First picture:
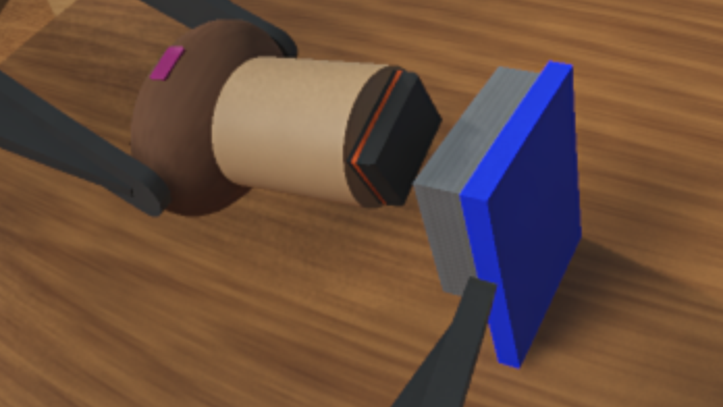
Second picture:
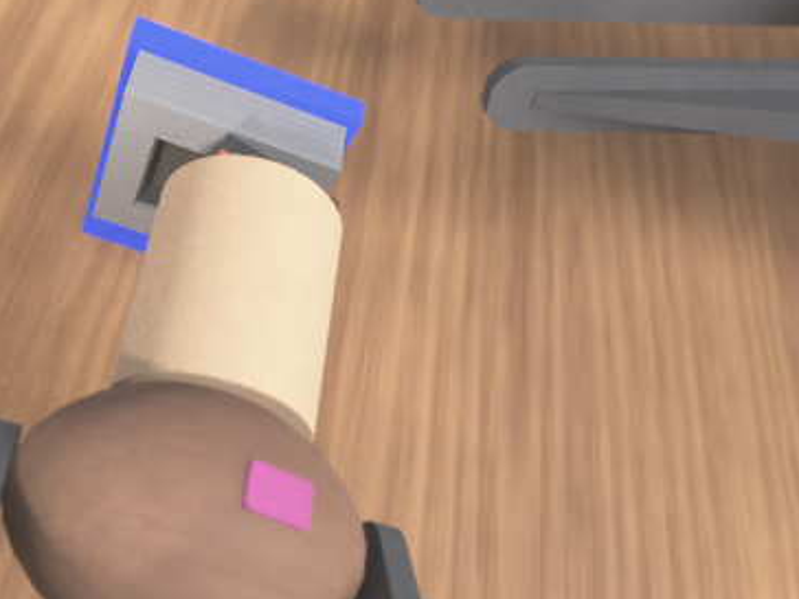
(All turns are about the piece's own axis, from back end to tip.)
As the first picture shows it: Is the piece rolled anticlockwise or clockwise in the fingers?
Anticlockwise

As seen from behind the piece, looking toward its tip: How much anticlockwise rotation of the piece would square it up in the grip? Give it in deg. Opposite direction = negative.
16

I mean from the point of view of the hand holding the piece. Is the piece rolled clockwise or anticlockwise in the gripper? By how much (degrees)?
16 degrees clockwise
